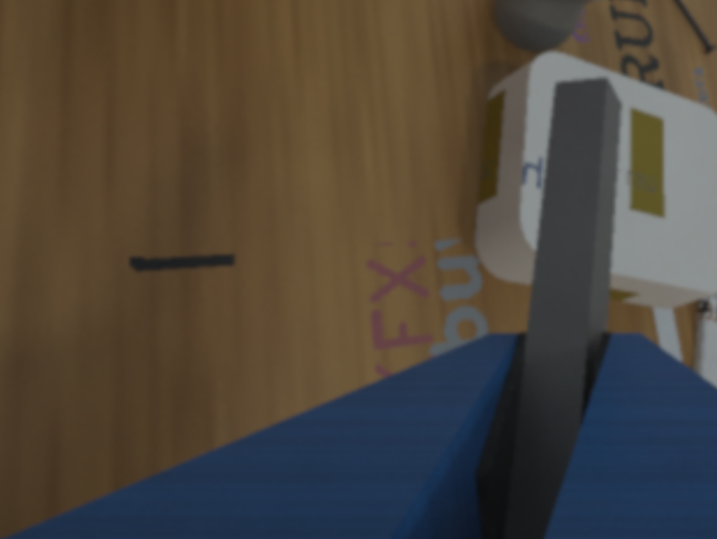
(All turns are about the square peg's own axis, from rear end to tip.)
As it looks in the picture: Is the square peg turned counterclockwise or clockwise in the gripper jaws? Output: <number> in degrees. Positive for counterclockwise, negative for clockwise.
10
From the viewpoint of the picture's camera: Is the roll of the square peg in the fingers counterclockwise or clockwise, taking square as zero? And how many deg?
Counterclockwise, 10 degrees
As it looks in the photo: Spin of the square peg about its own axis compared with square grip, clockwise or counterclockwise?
Counterclockwise
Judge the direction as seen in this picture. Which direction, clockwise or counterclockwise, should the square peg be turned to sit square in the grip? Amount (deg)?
Clockwise, 10 degrees
